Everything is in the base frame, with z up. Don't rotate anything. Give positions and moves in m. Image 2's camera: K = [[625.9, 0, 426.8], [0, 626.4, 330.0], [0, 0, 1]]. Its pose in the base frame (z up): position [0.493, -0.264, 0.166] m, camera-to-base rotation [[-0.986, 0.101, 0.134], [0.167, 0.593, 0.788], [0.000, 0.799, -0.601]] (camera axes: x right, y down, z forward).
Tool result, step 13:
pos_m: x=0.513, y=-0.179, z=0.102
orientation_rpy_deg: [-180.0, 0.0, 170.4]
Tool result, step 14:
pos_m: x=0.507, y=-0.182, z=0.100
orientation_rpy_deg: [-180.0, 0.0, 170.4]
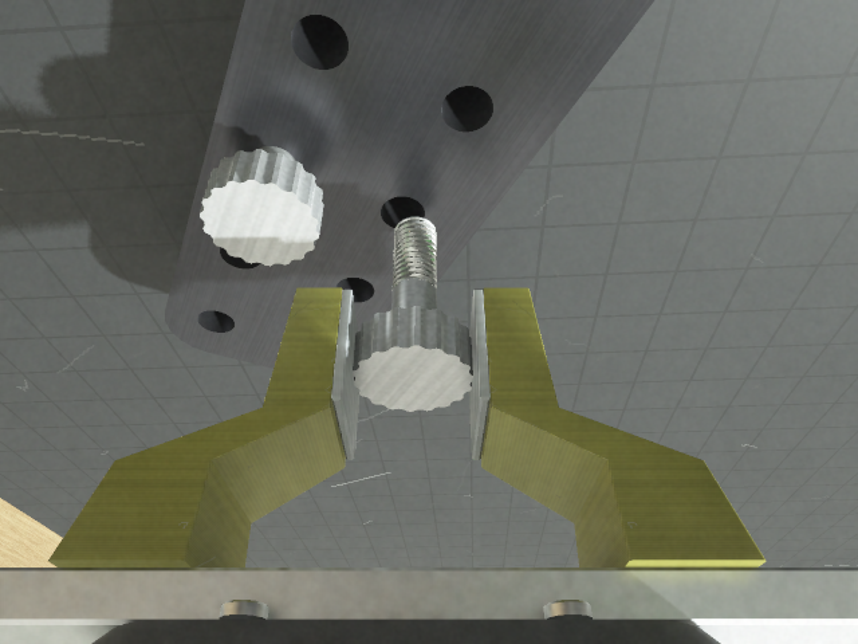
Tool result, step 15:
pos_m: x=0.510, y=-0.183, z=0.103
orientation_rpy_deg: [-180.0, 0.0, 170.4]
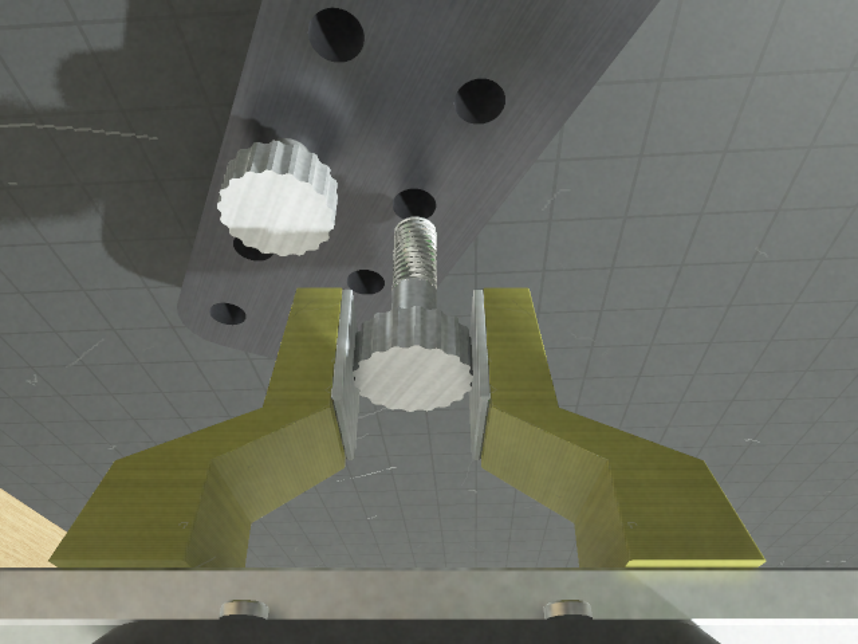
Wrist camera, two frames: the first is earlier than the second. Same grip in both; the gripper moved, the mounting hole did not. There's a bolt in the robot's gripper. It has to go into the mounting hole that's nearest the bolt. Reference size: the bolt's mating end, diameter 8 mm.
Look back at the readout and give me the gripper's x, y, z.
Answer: x=0.510, y=-0.183, z=0.103

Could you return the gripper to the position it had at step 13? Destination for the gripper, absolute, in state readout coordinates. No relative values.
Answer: x=0.513, y=-0.179, z=0.102
